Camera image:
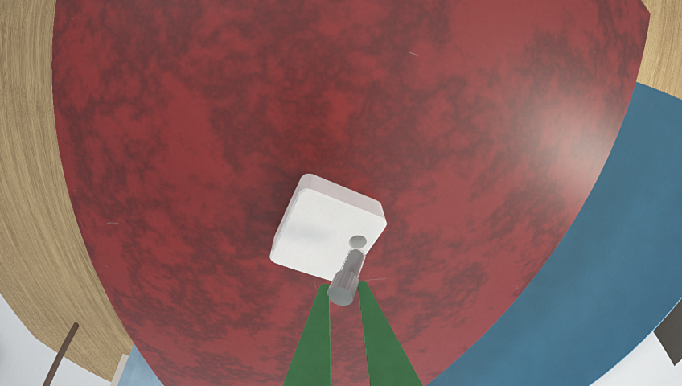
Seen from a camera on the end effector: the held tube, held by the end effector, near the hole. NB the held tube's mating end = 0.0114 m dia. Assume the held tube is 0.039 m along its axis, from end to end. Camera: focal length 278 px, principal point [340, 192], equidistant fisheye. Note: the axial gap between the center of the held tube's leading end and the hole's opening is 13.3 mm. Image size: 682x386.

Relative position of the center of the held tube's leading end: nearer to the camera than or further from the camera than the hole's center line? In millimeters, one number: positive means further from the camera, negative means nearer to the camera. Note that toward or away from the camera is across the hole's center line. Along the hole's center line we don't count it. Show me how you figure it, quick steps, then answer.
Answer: Leading end at [356, 254], hole at [357, 242]
Gap along the axis ≈ 13.3 mm
Pushed straight in, it lands at [355, 240]
Its miss has a component of 1.7 px nearer to the camera
Scale that way ≈ 1.12 px/mm
Offset = 1.7 / 1.12 = 1.5 mm
Final answer: -1.5
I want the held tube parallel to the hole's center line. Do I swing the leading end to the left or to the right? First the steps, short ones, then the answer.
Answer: Leading end at [356, 254]
30 mm back along its center line: [344, 285]
If it were straight, that would be at [361, 290]
The difference has a component of 16.2 px to the left
At about 1.82 px/mm, that's 16.2 / 1.82 = 8.9 mm
Its rear end leans asin(8.9 / 30) = 17° that way, so its leading end points to the right
Final answer: Left
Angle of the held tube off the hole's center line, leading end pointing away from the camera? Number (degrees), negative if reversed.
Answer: 9
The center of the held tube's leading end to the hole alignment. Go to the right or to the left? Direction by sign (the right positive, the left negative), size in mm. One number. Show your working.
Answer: Leading end at [356, 254], hole at [357, 242]
Gap along the axis ≈ 13.3 mm
Pushed straight in, it lands at [355, 240]
Its miss has a component of 2.4 px to the left
Scale that way ≈ 1.49 px/mm
Offset = 2.4 / 1.49 = 1.6 mm
Final answer: 1.6
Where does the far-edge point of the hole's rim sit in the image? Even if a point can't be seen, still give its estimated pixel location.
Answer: [358, 248]
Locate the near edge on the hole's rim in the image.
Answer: [356, 235]
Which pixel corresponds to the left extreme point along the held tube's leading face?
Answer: [349, 253]
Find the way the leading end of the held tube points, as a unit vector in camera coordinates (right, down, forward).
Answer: [0.27, -0.39, 0.88]
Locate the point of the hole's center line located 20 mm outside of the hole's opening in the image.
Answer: [360, 262]
